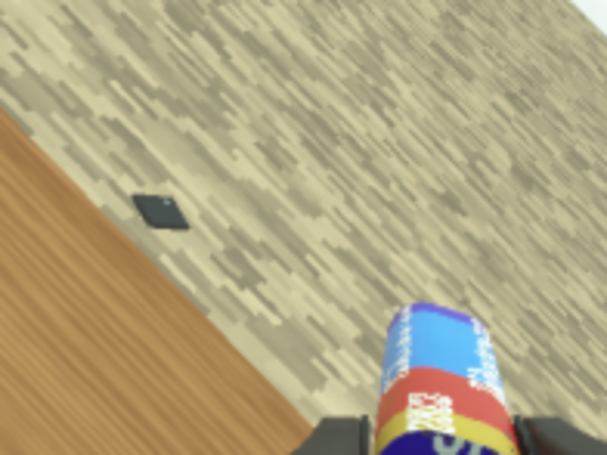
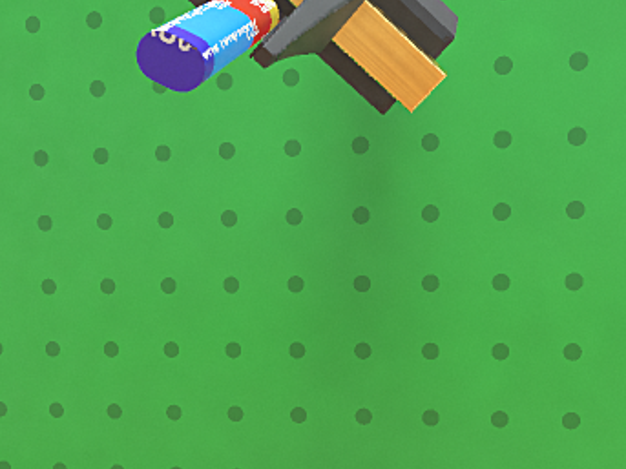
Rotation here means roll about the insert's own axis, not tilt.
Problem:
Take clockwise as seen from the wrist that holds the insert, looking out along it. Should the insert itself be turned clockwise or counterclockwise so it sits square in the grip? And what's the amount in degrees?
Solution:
Counterclockwise, 17 degrees
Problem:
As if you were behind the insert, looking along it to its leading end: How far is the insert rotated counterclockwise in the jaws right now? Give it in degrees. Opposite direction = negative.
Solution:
-17
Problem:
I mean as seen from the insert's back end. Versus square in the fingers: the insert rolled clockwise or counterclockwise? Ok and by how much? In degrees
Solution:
Clockwise, 17 degrees
